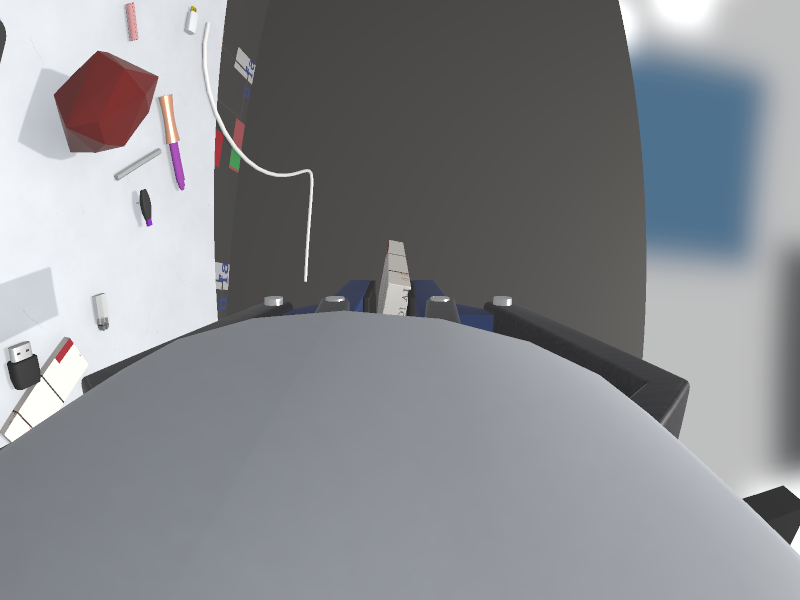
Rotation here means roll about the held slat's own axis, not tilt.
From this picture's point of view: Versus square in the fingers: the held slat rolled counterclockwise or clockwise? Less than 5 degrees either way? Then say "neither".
clockwise
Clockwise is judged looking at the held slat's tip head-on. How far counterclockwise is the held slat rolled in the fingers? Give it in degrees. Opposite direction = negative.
11
